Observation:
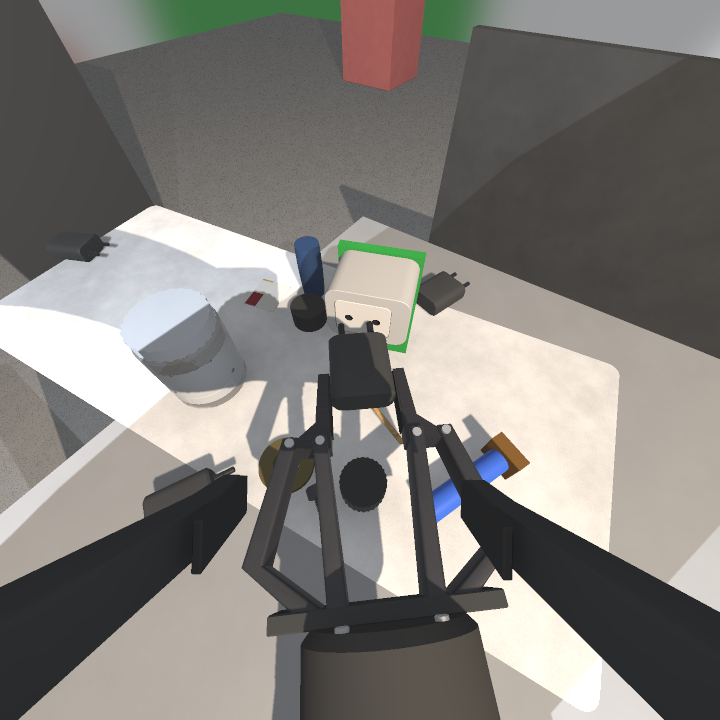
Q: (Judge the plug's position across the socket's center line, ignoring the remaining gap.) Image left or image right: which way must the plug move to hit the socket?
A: Image right

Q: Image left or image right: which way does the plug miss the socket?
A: Image left

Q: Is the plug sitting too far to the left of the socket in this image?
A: Yes

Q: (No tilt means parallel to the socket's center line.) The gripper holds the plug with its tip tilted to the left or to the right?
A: The tip is tilted to the left.

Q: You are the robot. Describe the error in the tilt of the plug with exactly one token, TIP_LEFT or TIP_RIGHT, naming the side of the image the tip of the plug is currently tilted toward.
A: TIP_LEFT

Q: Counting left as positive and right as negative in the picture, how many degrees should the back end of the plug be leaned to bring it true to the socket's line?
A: 18°

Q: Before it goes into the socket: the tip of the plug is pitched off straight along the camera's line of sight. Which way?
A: Away from the lens

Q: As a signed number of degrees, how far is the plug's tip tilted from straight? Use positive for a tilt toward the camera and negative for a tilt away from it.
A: -5°

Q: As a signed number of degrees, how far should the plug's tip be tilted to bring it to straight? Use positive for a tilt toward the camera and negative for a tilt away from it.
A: +5°
